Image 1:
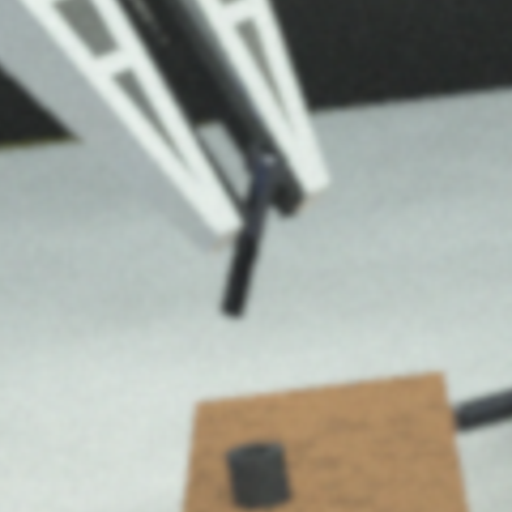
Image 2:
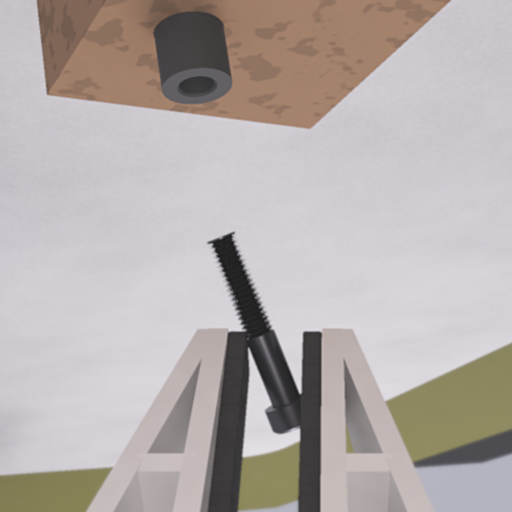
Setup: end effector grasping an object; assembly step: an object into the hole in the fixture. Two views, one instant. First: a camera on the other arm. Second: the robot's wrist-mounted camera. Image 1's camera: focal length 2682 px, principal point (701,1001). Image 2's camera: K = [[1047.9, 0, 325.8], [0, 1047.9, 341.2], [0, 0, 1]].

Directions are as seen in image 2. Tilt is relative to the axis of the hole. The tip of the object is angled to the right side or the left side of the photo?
It is angled to the left side.
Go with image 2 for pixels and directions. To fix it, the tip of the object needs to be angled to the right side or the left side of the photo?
It needs to be angled to the right side.
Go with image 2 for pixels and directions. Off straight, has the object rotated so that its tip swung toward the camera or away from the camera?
Toward the camera
